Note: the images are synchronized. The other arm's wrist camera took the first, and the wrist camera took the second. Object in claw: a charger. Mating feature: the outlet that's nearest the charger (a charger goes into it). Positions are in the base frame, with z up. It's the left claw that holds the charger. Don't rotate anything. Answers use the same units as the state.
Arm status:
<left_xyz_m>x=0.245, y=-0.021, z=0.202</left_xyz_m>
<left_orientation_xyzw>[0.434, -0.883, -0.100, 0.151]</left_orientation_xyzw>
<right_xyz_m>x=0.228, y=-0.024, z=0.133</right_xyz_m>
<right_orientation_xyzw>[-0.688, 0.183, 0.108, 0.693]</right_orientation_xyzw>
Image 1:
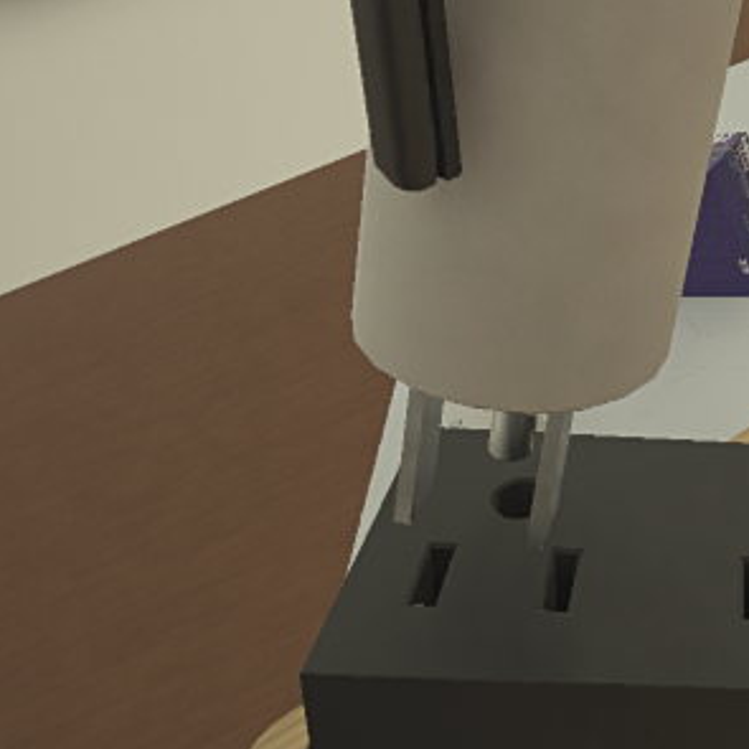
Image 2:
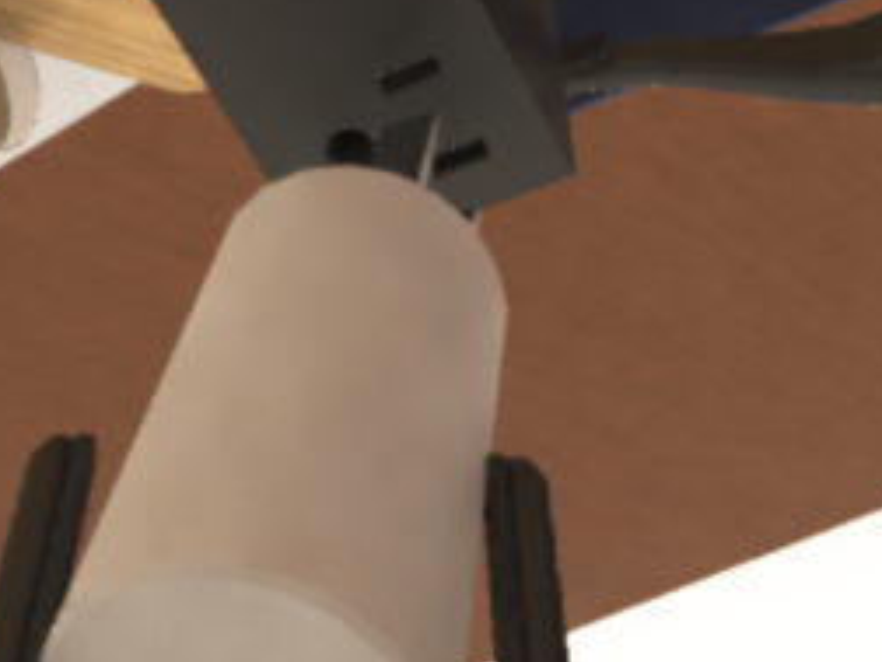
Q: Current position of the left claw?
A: x=0.245, y=-0.021, z=0.202
